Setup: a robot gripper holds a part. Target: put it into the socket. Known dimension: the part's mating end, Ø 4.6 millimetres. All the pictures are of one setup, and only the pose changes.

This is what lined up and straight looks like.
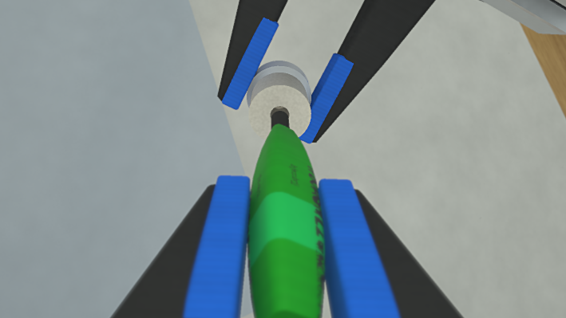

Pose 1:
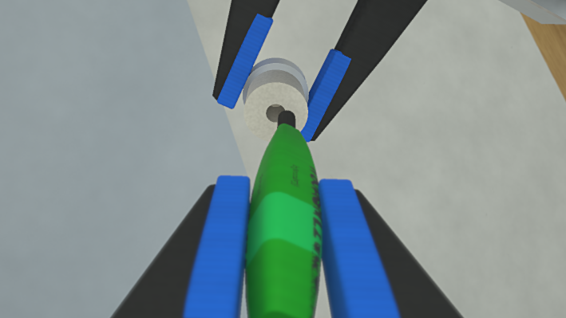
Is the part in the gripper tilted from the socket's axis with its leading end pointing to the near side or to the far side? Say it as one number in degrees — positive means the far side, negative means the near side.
-0.1

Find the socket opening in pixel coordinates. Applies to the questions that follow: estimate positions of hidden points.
[275, 113]
